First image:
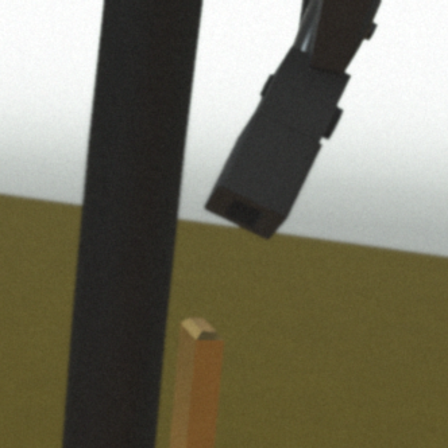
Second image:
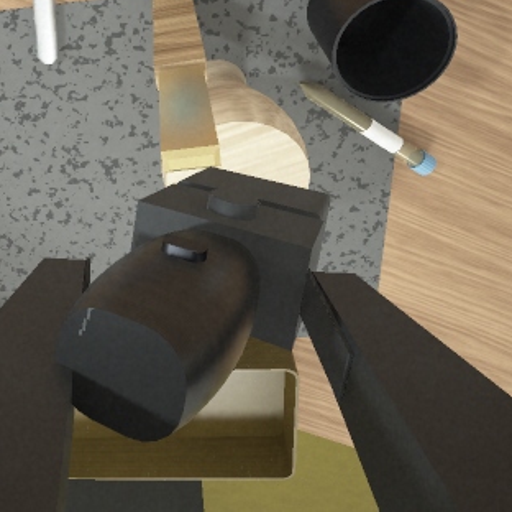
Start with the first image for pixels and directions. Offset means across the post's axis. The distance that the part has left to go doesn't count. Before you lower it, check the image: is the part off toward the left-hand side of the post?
No
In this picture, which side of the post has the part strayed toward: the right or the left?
It has strayed toward the right.
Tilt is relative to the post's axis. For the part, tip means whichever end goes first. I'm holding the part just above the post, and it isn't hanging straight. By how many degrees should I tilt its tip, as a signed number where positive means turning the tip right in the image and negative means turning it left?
20°
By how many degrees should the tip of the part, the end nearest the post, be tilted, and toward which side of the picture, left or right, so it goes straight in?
20° to the right
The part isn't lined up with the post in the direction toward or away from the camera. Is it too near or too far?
Too near
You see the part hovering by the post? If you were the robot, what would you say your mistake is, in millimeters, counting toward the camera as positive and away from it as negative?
+12.6 mm
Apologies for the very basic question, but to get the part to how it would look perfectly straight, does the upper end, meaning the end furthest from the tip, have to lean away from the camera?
No
